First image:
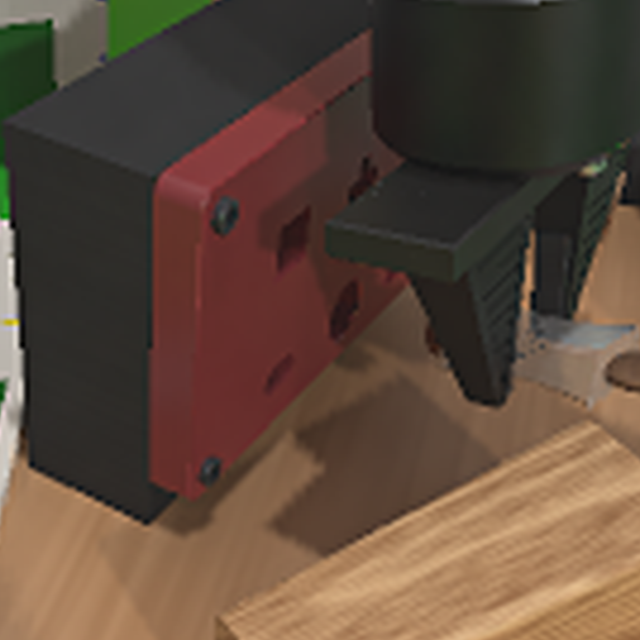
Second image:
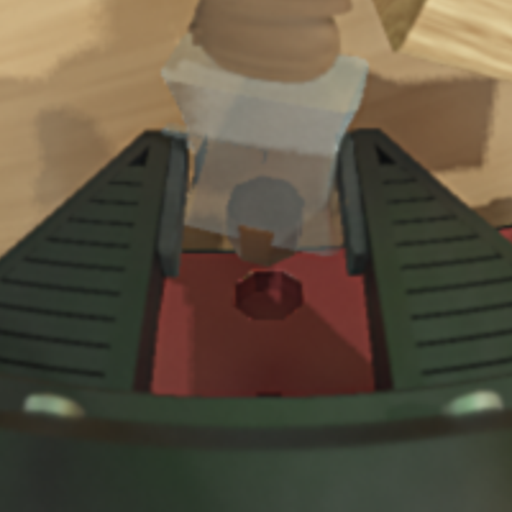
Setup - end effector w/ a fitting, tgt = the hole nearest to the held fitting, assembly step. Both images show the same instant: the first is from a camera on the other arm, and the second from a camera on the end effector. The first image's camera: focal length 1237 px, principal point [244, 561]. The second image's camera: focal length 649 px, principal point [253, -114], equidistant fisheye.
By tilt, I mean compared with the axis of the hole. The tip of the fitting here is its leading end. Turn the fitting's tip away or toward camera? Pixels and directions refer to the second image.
toward
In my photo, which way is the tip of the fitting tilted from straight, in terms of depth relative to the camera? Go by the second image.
Away from the camera
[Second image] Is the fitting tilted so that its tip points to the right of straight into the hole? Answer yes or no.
no
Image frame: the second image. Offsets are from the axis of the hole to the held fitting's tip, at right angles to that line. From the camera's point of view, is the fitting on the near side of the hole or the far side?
The near side.
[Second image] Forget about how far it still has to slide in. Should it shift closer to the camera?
No
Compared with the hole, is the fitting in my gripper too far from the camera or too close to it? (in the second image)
It's too close to the camera.
